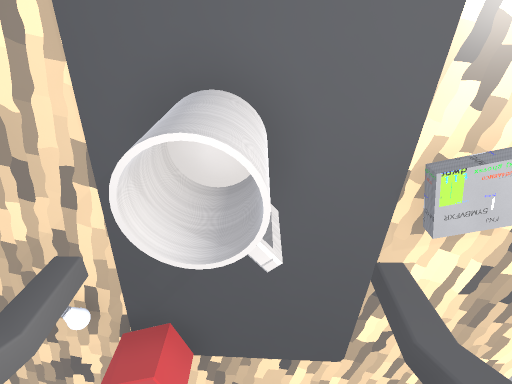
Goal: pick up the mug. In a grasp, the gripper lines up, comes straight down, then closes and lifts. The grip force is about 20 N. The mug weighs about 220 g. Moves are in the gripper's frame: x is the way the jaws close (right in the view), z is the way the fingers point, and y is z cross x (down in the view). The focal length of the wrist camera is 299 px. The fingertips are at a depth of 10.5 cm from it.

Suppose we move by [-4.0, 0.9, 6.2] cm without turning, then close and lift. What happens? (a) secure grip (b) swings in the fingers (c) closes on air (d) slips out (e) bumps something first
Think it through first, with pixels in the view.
Open fingertips: [74, 197] and [259, 200]
Their height above the table: 7.2 cm
Way in: a finger hits the mug at [262, 220].
Answer: e

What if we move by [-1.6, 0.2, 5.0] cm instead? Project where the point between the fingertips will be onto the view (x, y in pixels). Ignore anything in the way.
[207, 199]

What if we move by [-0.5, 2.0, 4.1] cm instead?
[228, 240]
